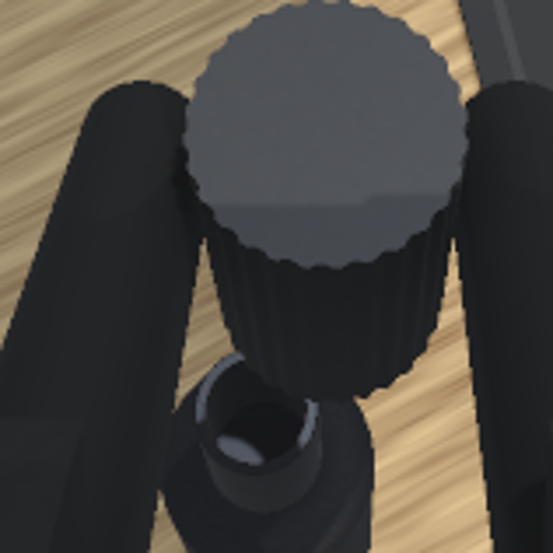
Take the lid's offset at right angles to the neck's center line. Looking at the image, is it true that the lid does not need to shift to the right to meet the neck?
Yes
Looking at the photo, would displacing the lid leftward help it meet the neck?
Yes
